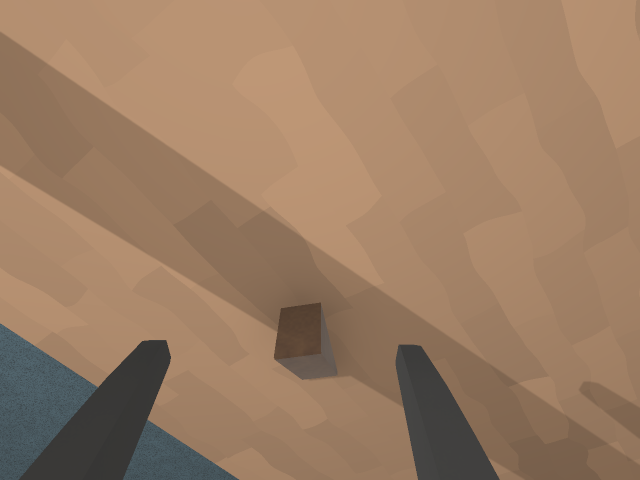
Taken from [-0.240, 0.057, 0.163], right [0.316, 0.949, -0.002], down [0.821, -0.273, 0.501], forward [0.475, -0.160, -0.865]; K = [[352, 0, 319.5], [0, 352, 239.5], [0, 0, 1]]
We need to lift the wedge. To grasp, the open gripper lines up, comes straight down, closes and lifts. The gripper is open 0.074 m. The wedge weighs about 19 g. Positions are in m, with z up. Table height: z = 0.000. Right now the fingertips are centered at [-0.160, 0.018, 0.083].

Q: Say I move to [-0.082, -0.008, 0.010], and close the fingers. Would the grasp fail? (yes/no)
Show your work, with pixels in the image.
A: Open fingertips: [241, 353] and [361, 355]
Their height above the table: 0.010 m
Way in: clear.
The fingers overlap it by 0.015 m from their tips.
Width at the pads: 0.025 m
Once gripped, the pads press on it about 5° from head-on.
Weight: about 19 g
Center of mass: [307, 347], 0.009 m horizontally from the middle of where it's gripped
The pads can hold that.
Answer: no

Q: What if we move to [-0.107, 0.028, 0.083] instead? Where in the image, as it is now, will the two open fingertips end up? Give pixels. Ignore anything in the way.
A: [261, 435] and [450, 438]

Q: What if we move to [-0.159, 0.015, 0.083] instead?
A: [162, 352] and [389, 356]

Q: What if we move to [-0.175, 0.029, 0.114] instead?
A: [125, 402] and [457, 408]

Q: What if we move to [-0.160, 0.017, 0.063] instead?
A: [185, 308] and [383, 312]
